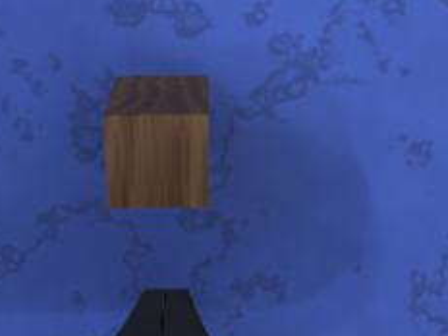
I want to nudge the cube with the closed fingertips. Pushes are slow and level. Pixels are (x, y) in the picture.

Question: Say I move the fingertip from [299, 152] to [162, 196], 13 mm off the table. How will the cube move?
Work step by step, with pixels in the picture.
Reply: In the picture, it goes mostly left.
The center of mass is at [160, 138]. Projected to the push's height, it's at [159, 145].
The push's line passes below the center of mass.
Pushing left, below the center of mass, turns it clockwise.
Answer: It slides, and turns clockwise by about 40° (seen from above).
